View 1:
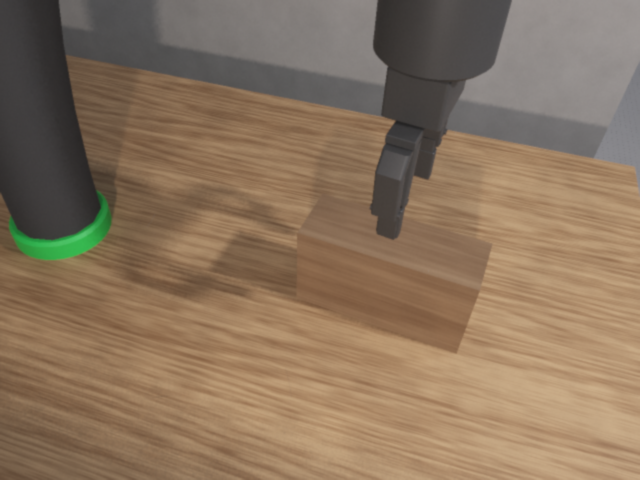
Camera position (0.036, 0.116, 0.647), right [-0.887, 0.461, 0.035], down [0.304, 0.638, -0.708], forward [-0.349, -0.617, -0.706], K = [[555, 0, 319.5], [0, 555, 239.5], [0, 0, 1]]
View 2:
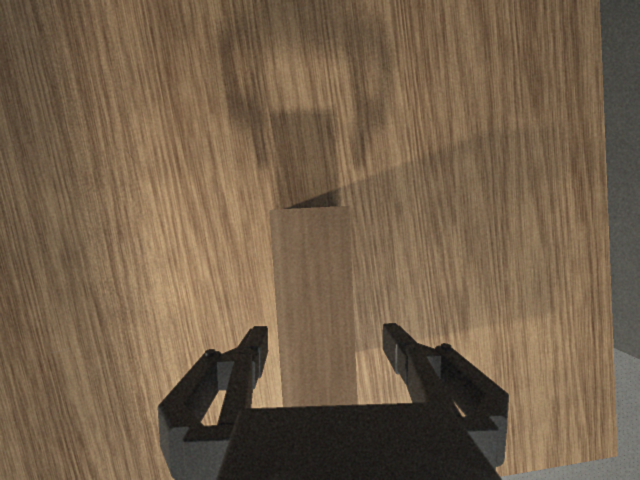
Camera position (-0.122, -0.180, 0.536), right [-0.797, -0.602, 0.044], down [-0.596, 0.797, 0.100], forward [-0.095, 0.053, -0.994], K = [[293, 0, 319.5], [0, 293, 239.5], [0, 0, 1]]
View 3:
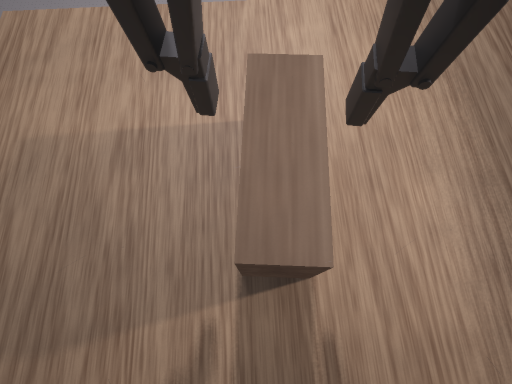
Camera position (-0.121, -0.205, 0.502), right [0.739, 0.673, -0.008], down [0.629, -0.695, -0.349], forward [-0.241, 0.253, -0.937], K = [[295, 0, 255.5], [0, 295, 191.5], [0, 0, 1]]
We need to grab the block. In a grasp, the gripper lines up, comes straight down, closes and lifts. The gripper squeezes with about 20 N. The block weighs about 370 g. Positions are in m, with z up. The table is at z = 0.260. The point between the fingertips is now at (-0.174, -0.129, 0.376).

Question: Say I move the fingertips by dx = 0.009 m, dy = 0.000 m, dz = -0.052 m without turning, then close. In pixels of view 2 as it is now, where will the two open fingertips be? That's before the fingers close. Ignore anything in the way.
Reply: (267, 301) and (354, 300)

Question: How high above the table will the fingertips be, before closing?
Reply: 0.064 m

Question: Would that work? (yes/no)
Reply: yes
